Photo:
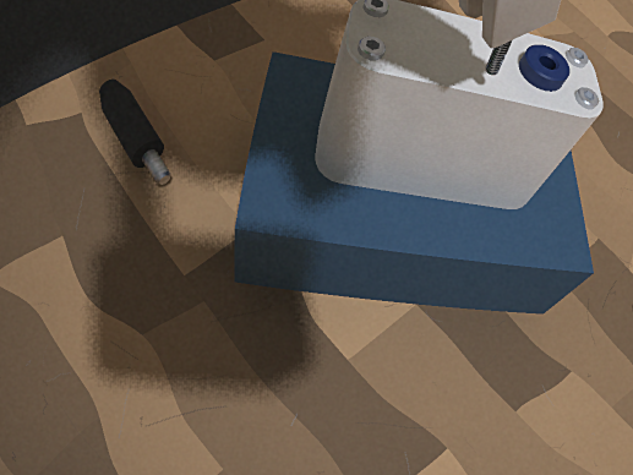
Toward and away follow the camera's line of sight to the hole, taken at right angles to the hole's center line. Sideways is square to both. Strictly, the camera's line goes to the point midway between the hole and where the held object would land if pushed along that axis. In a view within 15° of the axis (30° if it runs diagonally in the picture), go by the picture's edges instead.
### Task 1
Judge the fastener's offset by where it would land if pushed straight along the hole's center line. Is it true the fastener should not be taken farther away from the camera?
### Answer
No
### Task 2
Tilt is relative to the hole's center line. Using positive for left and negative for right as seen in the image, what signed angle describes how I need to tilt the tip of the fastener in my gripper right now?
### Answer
4°
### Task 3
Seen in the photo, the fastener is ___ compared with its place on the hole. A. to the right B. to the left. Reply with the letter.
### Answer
B
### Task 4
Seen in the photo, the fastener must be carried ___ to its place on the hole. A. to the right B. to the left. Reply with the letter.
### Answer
A
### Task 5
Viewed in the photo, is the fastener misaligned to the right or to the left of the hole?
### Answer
Left
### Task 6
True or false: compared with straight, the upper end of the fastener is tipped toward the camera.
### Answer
True
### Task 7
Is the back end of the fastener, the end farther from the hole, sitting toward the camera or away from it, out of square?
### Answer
Toward the camera
